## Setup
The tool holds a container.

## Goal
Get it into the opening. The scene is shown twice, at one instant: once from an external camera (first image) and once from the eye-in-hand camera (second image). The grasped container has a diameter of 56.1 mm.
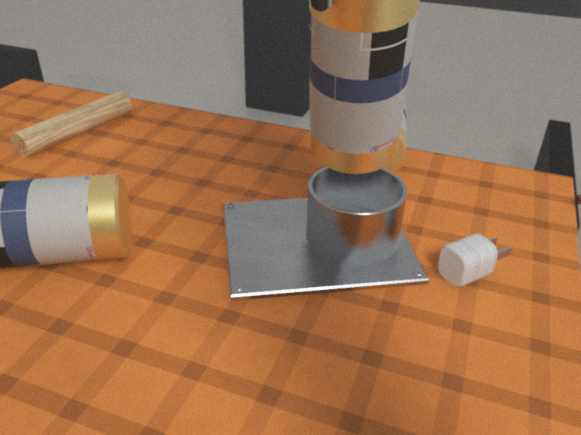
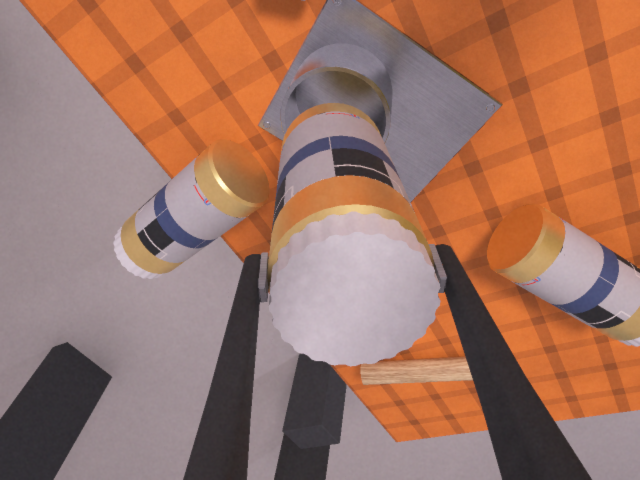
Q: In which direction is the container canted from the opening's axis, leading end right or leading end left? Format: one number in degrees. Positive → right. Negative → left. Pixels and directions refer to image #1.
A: +1
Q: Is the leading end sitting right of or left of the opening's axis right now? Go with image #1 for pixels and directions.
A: Left
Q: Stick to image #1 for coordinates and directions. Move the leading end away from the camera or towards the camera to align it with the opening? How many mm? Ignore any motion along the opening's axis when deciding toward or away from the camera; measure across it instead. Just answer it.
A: 1.5 mm towards
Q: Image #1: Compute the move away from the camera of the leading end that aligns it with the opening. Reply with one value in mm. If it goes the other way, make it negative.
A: -1.5
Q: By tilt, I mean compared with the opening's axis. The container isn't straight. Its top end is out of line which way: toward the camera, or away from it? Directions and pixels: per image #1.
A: toward
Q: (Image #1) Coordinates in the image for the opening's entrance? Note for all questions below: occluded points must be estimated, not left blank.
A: (357, 186)
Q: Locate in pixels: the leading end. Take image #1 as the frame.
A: (353, 146)
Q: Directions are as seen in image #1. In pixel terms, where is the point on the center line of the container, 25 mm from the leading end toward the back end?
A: (355, 114)
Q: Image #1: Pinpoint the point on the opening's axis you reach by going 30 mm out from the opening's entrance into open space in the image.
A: (361, 146)
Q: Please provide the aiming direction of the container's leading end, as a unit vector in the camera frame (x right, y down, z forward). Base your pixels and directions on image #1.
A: [0.03, 0.68, 0.73]
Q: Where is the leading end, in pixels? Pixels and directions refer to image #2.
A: (332, 152)
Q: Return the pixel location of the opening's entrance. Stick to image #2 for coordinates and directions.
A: (334, 122)
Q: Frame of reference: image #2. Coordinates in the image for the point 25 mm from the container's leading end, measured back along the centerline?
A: (334, 170)
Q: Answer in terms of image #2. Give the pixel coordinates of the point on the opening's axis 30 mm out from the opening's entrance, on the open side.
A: (327, 146)
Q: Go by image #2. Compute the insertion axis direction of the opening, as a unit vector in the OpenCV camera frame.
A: [0.15, -0.63, 0.76]
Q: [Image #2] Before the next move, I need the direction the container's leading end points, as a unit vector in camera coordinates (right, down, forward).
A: [-0.03, -0.53, 0.85]
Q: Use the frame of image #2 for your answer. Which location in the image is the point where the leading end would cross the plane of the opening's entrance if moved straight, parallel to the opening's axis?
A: (338, 129)
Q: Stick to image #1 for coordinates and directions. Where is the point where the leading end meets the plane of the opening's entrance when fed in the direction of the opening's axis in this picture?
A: (350, 184)
